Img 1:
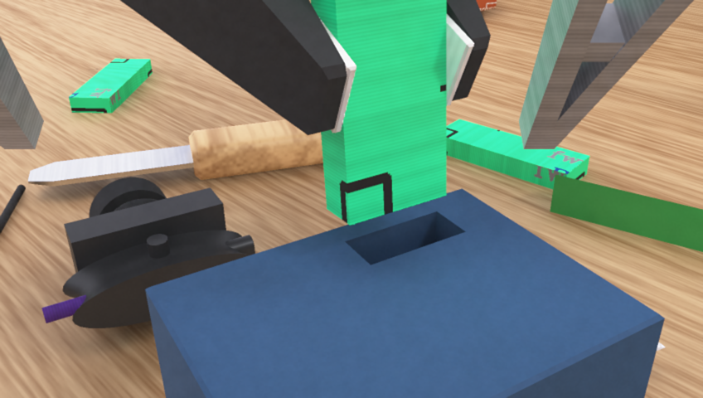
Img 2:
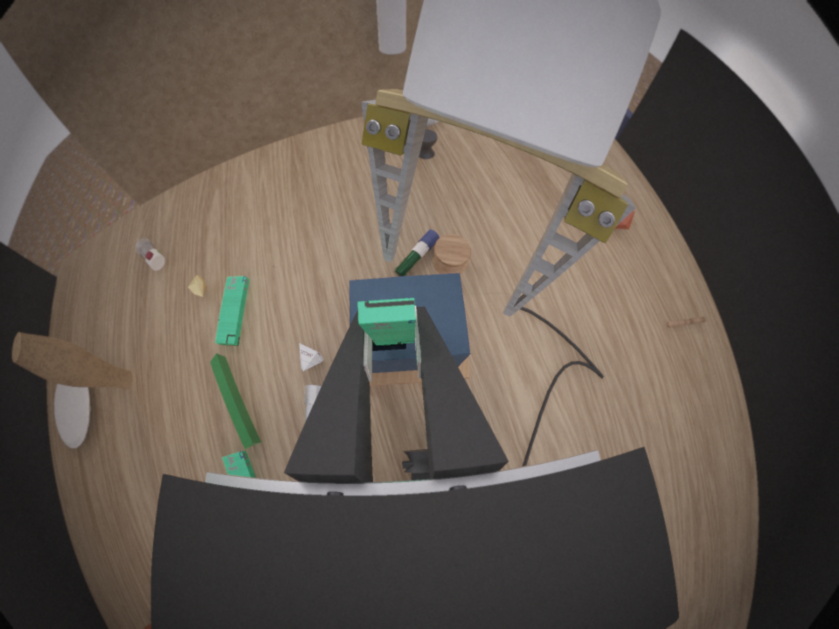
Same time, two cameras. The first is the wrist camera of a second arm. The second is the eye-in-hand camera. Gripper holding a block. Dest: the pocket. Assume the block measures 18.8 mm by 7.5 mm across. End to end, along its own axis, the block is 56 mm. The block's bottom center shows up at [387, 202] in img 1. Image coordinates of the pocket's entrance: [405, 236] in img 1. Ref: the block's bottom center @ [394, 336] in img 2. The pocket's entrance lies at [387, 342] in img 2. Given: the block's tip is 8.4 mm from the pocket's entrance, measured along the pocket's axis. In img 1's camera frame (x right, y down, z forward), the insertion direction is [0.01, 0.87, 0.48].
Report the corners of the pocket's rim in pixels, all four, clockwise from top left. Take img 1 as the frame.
[344, 241], [436, 211], [465, 231], [370, 265]
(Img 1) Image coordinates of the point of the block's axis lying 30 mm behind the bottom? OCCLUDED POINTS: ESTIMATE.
[380, 18]
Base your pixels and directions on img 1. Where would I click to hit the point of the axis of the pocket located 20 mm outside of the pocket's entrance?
[408, 131]
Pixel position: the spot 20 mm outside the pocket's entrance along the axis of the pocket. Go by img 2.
[384, 332]
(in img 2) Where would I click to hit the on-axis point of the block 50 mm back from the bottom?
[387, 314]
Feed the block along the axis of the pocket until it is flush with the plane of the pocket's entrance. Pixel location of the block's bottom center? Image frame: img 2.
[395, 340]
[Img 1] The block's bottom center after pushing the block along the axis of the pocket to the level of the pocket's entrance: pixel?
[386, 245]
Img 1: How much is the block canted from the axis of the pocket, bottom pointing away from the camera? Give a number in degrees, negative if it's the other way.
-5
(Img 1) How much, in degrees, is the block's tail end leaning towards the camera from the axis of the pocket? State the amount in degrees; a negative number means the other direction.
-5
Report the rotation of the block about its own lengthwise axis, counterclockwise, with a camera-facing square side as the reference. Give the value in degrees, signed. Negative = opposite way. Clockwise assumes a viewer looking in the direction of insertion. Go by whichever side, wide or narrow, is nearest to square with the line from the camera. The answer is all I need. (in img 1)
+32
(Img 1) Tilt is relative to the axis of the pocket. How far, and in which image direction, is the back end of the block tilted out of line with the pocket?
3° to the left
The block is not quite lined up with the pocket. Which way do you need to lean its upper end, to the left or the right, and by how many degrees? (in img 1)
To the right, 3°
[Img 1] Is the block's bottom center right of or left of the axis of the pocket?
left
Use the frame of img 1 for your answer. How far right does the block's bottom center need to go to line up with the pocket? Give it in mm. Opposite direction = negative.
+3.3
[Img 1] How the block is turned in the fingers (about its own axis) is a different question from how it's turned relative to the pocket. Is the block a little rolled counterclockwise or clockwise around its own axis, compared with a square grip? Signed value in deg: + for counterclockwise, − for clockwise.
0
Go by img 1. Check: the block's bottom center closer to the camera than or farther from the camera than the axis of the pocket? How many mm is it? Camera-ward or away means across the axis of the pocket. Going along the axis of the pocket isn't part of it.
closer, 3.1 mm
